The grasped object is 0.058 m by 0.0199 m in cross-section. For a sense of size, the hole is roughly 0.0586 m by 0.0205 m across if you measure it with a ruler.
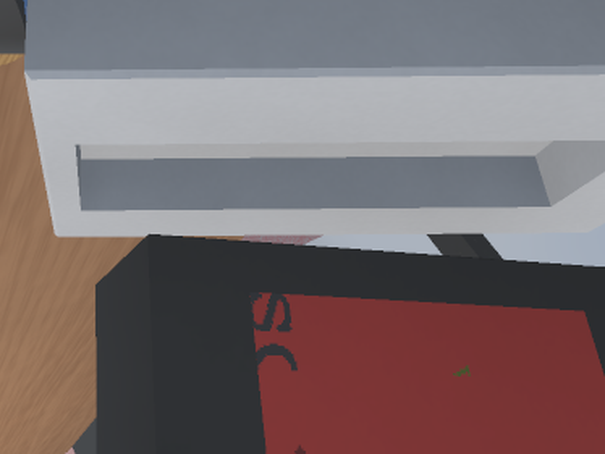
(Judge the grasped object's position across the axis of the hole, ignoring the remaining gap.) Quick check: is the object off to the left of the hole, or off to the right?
It's off to the right.
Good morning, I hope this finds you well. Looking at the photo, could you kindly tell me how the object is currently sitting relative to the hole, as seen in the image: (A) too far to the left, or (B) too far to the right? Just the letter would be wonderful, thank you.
B
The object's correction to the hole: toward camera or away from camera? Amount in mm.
Toward camera, 7 mm.
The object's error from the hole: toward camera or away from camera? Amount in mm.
Away from camera, 7 mm.
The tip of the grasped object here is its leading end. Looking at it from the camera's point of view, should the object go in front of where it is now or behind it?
front
